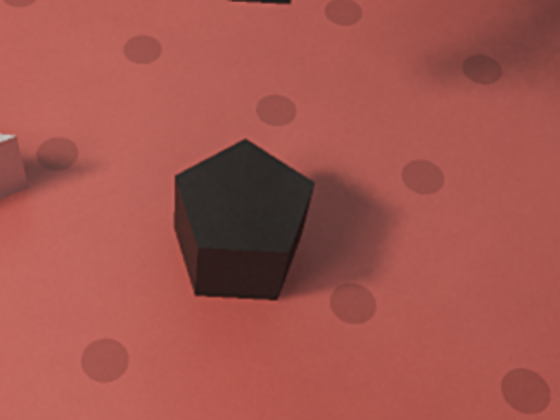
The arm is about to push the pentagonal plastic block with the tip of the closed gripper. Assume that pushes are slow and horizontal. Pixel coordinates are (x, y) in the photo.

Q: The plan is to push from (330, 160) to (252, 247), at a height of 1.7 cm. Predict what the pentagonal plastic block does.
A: It slides, and turns clockwise by about 45° (seen from above).
